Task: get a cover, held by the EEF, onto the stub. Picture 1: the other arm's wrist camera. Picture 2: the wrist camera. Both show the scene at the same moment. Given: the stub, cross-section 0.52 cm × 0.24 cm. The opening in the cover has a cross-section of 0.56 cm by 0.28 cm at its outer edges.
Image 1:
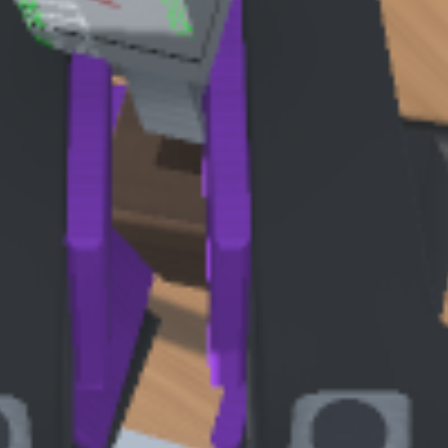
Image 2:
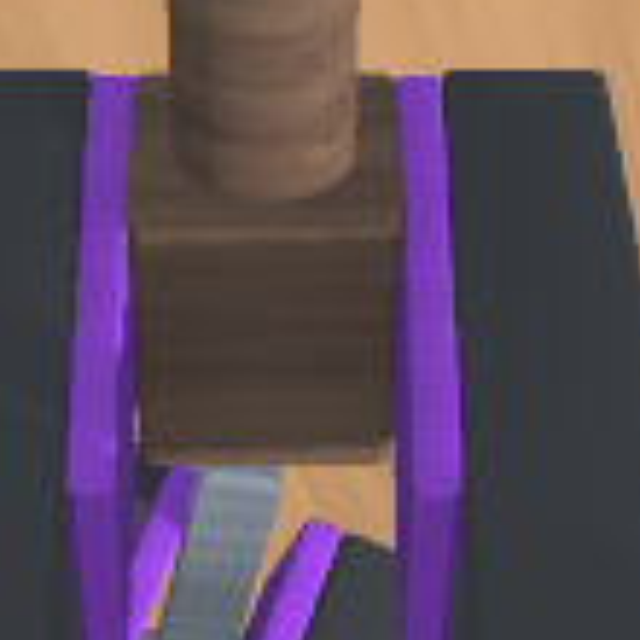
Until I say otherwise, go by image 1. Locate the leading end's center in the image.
[188, 156]
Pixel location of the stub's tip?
[179, 126]
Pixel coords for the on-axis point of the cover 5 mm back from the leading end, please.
[203, 176]
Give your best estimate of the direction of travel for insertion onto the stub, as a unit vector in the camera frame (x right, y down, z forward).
[-0.12, -0.37, -0.92]
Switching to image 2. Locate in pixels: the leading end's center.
[265, 388]
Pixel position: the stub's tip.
[243, 466]
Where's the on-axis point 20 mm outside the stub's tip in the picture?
[301, 254]
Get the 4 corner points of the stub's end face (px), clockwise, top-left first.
[212, 455], [274, 461], [274, 477], [212, 470]
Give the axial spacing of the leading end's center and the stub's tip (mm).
7.7 mm
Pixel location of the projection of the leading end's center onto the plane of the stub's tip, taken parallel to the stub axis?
[244, 466]
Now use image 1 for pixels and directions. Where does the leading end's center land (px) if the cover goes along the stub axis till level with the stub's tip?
[178, 125]
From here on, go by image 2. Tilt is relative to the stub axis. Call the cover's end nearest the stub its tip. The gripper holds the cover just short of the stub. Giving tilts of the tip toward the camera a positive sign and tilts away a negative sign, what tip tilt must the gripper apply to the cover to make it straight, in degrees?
+2°
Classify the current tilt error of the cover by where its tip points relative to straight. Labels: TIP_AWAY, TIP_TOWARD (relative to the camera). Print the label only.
TIP_AWAY
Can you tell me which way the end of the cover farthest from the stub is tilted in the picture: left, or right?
Left
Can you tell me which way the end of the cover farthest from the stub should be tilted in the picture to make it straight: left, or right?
Right
